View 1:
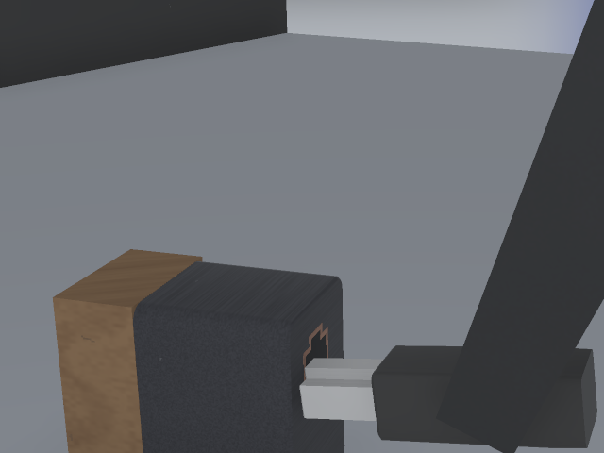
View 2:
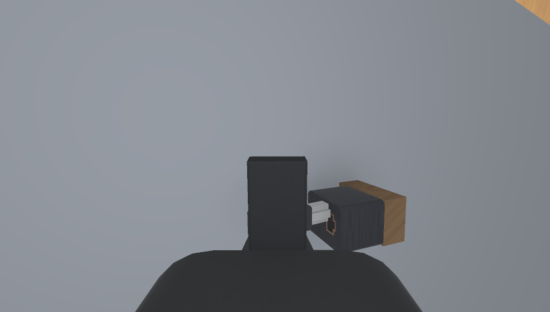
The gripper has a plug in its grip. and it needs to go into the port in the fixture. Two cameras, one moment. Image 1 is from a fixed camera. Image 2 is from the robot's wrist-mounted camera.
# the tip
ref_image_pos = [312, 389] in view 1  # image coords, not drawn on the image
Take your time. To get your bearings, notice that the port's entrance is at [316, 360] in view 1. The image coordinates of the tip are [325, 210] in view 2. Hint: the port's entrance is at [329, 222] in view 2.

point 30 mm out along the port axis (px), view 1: [465, 380]
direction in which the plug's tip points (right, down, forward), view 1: [-0.92, 0.03, 0.39]
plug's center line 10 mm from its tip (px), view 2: [312, 213]
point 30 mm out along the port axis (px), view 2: [287, 230]
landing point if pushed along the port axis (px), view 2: [327, 210]
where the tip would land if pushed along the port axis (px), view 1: [303, 388]

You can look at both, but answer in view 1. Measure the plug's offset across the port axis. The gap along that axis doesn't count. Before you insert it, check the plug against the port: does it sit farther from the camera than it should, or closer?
Closer

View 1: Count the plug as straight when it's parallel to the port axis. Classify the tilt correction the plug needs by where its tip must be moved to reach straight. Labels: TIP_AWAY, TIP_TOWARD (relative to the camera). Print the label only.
TIP_TOWARD

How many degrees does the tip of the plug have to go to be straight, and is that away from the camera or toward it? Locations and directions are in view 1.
4°, toward the camera

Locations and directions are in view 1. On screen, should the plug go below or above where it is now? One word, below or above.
above

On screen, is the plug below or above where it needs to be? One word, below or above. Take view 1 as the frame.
below

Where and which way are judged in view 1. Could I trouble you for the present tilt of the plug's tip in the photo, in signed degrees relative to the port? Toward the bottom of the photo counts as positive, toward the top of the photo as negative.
+6°

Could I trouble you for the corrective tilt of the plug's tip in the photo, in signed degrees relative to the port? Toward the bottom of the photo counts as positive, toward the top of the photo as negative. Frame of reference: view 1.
-6°

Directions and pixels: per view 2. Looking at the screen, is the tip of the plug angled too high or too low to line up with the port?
Too high

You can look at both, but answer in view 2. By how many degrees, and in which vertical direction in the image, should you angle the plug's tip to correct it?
2° down
